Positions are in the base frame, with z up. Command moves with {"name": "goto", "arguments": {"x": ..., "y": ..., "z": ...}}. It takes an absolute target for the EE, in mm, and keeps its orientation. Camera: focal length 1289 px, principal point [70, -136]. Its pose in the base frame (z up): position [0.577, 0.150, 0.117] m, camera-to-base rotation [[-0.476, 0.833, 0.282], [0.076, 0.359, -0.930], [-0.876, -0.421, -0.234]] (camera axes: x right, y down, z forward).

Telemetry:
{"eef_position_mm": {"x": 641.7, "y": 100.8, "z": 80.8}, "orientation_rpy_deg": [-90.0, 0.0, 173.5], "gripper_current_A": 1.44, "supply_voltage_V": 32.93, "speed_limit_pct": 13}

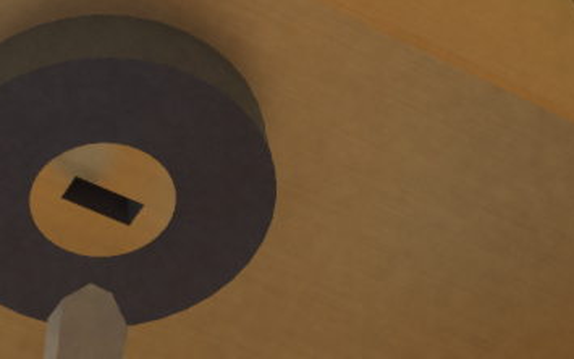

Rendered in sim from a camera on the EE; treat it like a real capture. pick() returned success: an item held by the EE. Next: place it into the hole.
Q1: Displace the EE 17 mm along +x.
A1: {"name": "goto", "arguments": {"x": 658.7, "y": 100.8, "z": 80.8}}
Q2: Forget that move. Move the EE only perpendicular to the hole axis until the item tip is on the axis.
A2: {"name": "goto", "arguments": {"x": 637.8, "y": 101.2, "z": 81.8}}
